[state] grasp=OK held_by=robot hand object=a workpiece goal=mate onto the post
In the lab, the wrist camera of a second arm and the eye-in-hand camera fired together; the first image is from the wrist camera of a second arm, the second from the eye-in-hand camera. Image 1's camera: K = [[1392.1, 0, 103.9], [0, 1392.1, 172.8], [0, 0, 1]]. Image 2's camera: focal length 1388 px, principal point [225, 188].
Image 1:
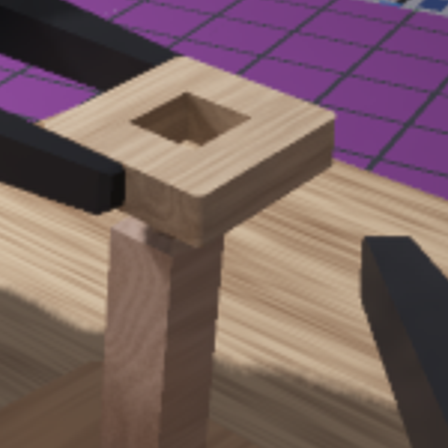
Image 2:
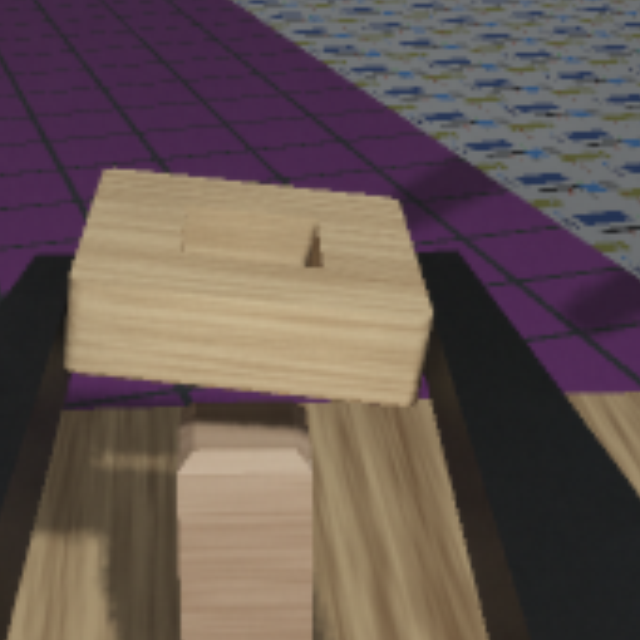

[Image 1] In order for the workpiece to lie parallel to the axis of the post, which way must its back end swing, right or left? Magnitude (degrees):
right, 4.3 degrees
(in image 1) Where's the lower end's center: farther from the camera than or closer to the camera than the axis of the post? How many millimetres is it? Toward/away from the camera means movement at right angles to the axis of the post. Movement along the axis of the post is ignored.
closer, 2.8 mm
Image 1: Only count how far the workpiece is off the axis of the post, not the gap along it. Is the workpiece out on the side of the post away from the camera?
No
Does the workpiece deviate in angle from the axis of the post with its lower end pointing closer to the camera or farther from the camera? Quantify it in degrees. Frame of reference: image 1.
farther, 5.6 degrees
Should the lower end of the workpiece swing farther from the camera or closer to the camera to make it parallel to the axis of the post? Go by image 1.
closer
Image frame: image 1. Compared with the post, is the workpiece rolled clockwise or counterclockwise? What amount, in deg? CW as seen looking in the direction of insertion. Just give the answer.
clockwise, 0.9 degrees
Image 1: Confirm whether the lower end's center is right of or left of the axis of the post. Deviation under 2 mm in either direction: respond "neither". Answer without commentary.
right
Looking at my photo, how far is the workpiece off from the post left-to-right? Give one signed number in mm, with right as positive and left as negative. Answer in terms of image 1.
+3.6 mm
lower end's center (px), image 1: [190, 170]
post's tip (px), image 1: [168, 220]
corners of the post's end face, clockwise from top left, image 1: [125, 218], [165, 200], [212, 221], [171, 240]
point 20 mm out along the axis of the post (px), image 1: [175, 128]
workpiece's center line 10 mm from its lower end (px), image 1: [189, 124]
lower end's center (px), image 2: [241, 317]
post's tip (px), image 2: [243, 425]
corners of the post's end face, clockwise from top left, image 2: [195, 402], [291, 401], [295, 449], [193, 450]
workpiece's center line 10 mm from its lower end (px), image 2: [250, 243]
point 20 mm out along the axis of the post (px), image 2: [241, 277]
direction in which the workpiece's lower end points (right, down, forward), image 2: [-0.11, 0.94, 0.32]
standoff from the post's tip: 12.7 mm
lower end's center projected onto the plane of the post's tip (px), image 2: [242, 407]
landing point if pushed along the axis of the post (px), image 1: [185, 227]
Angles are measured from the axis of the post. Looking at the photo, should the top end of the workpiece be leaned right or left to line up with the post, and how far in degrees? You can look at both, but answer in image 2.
Left, 7.0°
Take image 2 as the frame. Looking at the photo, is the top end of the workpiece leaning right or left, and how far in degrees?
Right, 7.0°
